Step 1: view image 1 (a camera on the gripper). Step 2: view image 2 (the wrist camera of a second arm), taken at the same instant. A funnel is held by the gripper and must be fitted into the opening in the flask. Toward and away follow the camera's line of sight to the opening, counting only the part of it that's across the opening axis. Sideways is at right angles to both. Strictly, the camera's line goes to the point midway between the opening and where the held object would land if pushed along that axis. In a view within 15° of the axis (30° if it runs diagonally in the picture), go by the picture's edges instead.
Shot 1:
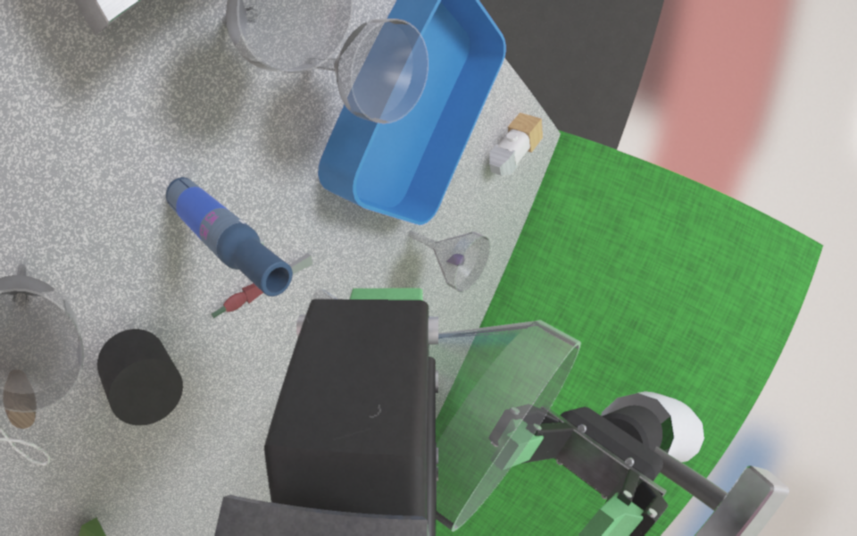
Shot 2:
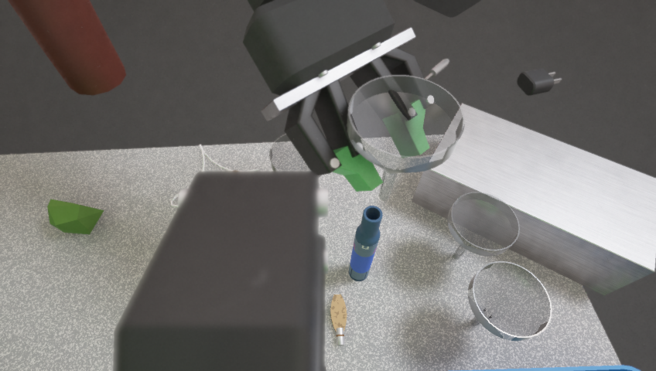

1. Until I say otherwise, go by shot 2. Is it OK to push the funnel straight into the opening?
Not yet. Shift the funnel 3.8 mm to the left and 1.2 mm nearer to the camera. Then push it straight in.
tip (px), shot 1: (318, 298)
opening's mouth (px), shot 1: (277, 280)
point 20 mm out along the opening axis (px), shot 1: (312, 308)
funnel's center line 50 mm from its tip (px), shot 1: (451, 394)
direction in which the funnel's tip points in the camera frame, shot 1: [-0.78, -0.42, 0.46]
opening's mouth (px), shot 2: (372, 213)
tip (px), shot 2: (383, 196)
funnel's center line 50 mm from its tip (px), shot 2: (398, 142)
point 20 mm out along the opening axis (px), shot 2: (377, 197)
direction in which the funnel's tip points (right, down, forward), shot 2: [-0.01, 0.56, 0.83]
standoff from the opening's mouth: 20.9 mm
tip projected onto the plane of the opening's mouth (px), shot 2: (379, 213)
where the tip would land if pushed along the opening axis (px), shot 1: (281, 269)
